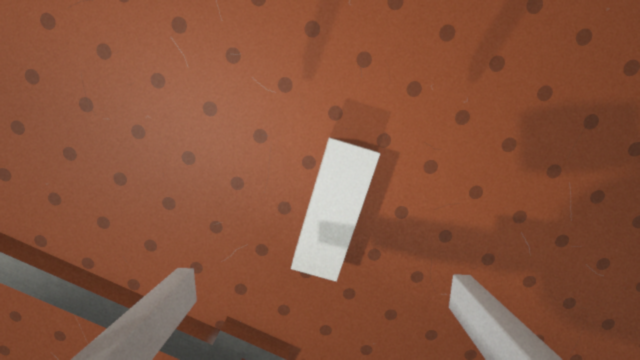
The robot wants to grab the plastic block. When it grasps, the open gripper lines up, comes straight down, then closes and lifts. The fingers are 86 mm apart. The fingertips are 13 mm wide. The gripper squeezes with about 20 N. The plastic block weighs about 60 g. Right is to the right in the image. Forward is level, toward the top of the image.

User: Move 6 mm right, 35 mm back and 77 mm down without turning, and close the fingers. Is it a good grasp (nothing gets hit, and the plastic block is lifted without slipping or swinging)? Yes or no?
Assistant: Yes

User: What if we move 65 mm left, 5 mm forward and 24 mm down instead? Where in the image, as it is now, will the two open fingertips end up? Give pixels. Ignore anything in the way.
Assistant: [75, 239] and [271, 243]

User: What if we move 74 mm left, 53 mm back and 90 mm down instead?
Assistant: [166, 273] and [281, 276]

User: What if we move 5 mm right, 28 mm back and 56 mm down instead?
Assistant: [257, 269] and [406, 272]

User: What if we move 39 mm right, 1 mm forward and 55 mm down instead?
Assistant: [315, 223] and [471, 226]

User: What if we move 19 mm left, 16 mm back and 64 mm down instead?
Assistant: [220, 243] and [362, 246]

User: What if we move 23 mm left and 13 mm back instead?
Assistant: [135, 318] and [380, 325]

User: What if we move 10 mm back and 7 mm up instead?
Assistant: [186, 327] and [459, 335]

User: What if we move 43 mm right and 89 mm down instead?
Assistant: [323, 206] and [448, 209]
